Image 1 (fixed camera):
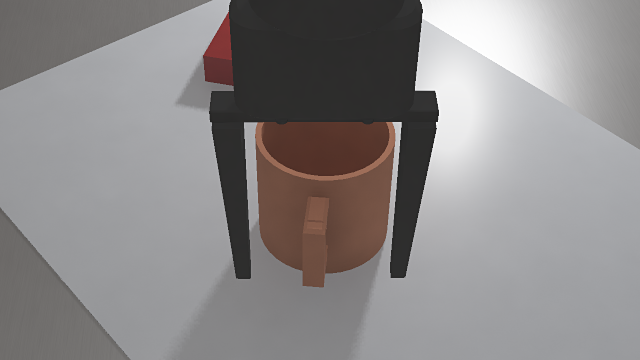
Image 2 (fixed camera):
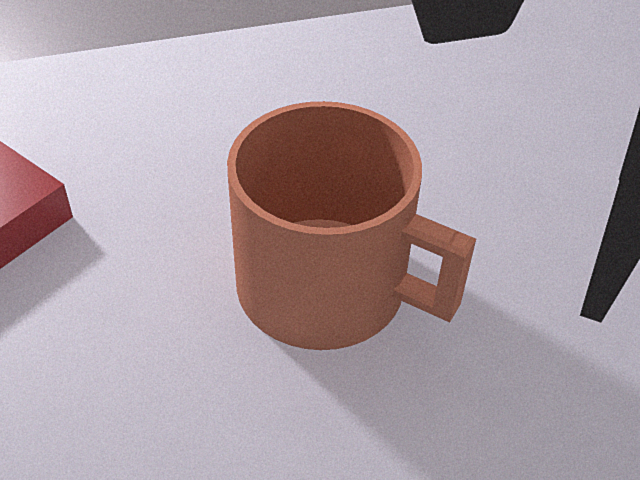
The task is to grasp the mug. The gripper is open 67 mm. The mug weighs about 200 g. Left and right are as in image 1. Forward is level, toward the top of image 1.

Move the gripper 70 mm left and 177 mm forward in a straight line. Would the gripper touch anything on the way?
No.
